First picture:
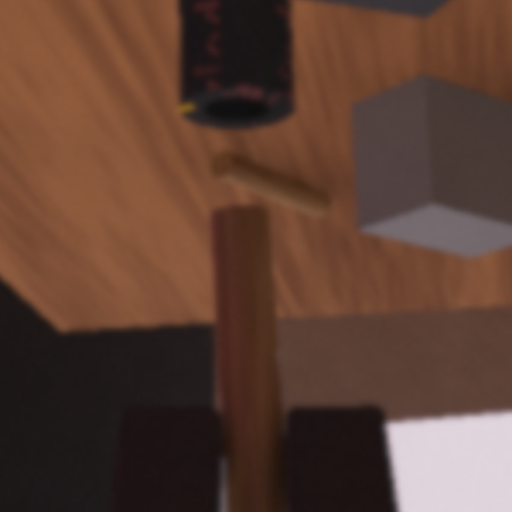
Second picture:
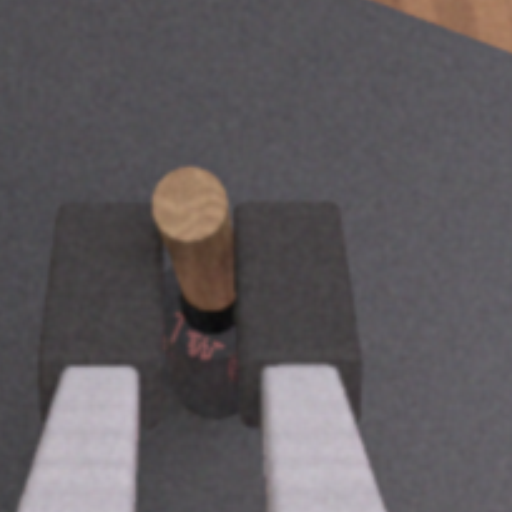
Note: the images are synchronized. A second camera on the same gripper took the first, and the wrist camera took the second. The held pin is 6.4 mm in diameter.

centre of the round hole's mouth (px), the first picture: (237, 109)
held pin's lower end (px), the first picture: (239, 214)
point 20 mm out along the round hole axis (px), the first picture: (241, 286)
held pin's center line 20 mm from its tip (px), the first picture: (250, 397)
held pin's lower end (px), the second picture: (210, 280)
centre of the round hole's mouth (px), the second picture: (211, 302)
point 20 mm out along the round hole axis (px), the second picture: (209, 262)
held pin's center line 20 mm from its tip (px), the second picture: (201, 245)
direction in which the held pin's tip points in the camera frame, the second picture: [0.08, 0.34, 0.94]
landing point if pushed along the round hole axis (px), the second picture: (212, 303)
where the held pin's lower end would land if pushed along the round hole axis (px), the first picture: (237, 109)
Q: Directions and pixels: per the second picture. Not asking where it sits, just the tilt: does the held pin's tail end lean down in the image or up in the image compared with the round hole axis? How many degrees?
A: 3.1° down
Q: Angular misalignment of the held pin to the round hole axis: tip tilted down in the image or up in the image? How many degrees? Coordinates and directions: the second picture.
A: 3.1° up
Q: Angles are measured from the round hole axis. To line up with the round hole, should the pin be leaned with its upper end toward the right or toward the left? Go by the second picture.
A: Its upper end should be leaned toward the right.
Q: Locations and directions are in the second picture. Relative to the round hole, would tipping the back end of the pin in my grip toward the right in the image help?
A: Yes
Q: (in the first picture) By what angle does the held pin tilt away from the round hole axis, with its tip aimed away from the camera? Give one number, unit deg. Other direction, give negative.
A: 3.1
